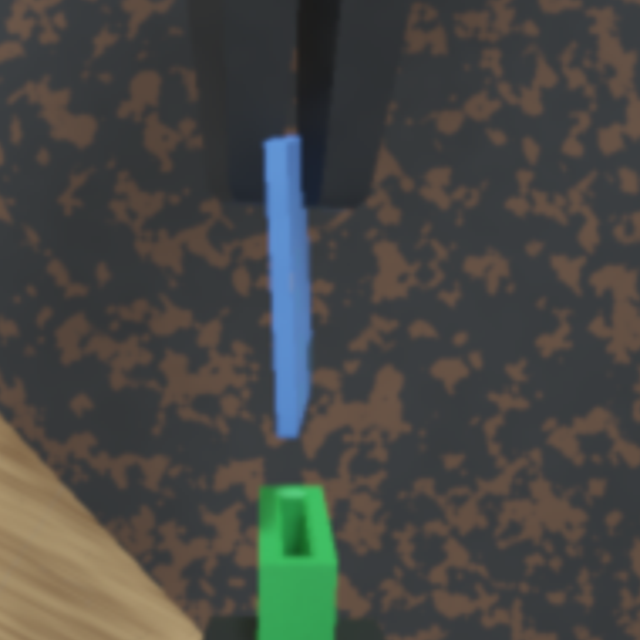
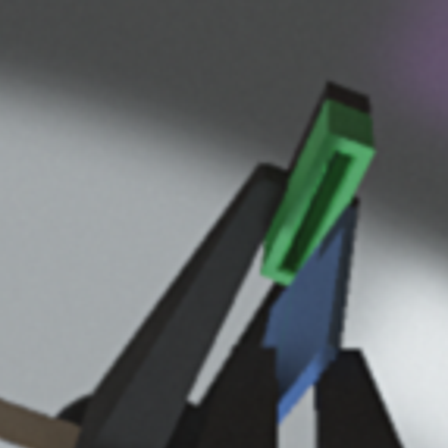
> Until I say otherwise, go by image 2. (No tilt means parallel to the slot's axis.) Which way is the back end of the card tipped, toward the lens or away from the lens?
Away from the lens

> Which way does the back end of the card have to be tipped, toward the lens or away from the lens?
Toward the lens

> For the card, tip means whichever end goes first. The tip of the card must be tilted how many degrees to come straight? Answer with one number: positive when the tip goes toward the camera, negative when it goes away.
-3°

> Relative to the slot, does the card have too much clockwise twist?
Yes.

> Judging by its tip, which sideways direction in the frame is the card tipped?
Right

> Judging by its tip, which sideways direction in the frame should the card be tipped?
Left

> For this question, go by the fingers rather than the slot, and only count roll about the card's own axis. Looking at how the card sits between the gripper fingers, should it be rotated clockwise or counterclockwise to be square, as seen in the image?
Counterclockwise
